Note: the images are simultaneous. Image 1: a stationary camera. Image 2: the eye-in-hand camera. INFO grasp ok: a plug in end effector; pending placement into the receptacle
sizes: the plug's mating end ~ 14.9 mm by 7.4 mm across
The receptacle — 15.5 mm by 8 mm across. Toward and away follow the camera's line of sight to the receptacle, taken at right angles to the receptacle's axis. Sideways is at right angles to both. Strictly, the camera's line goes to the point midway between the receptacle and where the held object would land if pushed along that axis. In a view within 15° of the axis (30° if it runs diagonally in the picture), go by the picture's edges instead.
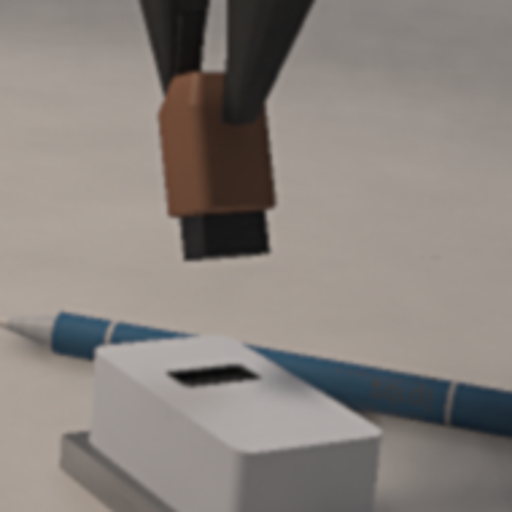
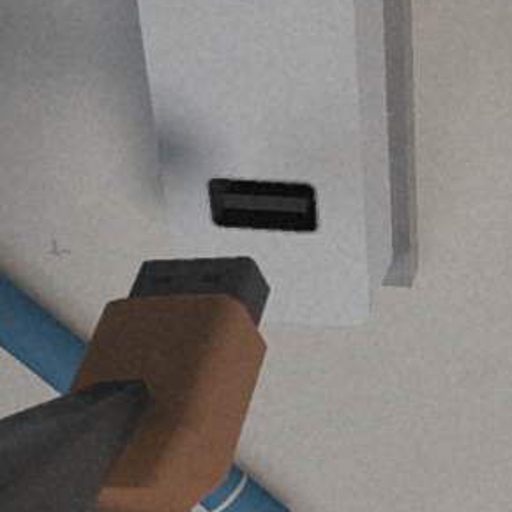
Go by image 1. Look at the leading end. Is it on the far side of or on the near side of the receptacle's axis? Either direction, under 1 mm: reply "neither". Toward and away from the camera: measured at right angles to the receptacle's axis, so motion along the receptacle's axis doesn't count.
neither
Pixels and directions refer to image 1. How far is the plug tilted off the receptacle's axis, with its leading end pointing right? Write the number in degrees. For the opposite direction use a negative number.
+11
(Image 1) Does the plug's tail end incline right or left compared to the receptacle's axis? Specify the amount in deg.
Left, 11 deg
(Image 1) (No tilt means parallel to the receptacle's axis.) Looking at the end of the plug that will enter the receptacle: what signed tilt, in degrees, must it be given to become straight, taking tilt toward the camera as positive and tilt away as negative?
-18°
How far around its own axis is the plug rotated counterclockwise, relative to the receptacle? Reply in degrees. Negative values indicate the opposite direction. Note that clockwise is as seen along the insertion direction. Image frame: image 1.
+9
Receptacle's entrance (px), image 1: x=213, y=375
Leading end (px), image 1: x=227, y=258
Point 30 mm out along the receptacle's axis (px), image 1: x=227, y=213
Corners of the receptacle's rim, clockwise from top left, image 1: x=164, y=372, x=239, y=364, x=262, y=378, x=186, y=387
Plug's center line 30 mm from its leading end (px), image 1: x=209, y=88
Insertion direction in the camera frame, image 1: [-0.07, 0.97, 0.24]
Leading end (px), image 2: x=207, y=275
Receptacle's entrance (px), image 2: x=263, y=205
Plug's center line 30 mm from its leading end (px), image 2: x=128, y=485
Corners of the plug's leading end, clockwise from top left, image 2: x=139, y=259, x=253, y=254, x=273, y=291, x=164, y=295
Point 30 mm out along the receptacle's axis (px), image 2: x=187, y=313
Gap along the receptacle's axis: 0.0220 m
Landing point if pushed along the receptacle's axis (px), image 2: x=260, y=200
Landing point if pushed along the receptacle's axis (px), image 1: x=217, y=376
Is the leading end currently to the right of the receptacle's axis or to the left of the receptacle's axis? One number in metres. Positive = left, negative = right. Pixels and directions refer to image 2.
+0.0007
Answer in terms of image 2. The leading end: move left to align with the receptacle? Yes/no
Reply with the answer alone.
No
